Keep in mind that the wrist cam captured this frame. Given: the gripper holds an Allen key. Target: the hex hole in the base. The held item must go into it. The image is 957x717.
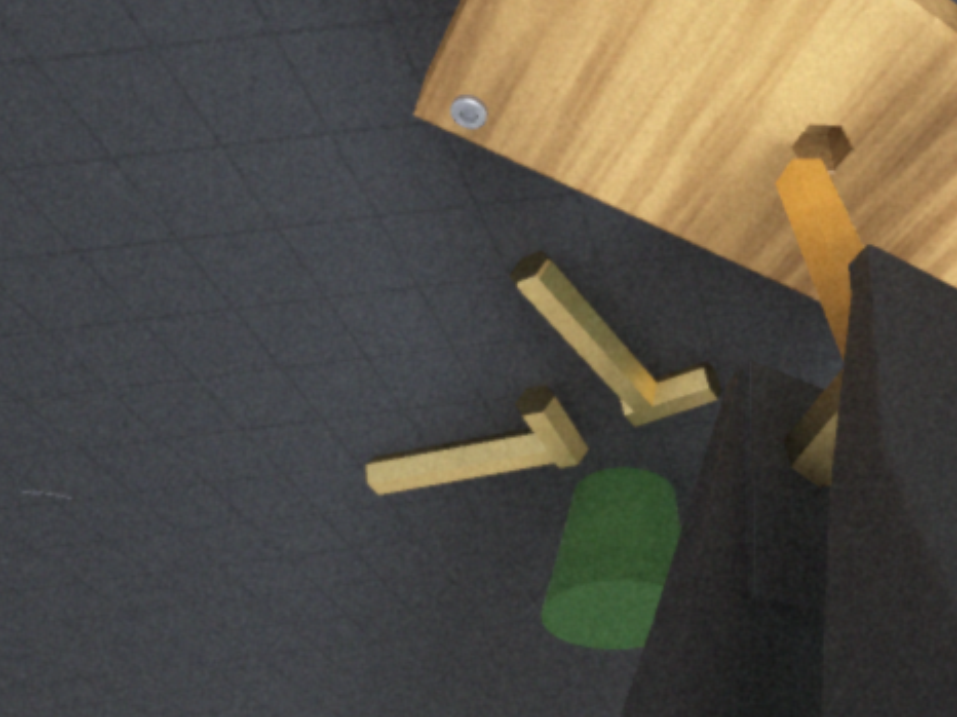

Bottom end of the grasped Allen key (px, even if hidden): [803, 180]
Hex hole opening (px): [822, 149]
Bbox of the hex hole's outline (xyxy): [793, 126, 851, 171]
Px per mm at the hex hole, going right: 7.1
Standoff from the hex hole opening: 9 mm
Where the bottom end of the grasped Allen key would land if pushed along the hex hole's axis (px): [798, 140]
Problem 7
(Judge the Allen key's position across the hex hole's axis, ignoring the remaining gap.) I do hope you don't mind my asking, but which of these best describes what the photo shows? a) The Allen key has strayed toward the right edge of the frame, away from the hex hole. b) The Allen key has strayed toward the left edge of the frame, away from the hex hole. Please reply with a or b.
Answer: b
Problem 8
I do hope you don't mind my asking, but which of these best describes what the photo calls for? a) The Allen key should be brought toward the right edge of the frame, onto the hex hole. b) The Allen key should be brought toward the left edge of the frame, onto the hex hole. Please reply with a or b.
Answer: a
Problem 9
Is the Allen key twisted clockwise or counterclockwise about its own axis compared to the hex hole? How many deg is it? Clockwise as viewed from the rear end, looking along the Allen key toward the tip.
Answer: 0°
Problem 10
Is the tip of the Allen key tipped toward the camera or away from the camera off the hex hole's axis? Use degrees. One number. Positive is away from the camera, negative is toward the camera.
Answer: 6
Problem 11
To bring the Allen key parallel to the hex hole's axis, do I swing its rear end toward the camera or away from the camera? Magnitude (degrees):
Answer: 6° away
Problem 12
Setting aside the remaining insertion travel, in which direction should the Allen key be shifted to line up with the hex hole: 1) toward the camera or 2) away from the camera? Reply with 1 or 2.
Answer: 2
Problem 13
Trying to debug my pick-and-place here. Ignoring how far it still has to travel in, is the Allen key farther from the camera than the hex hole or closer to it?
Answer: Closer
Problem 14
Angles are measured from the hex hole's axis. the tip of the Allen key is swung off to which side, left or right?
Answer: left
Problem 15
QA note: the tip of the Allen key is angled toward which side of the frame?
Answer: Left
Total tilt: 10°
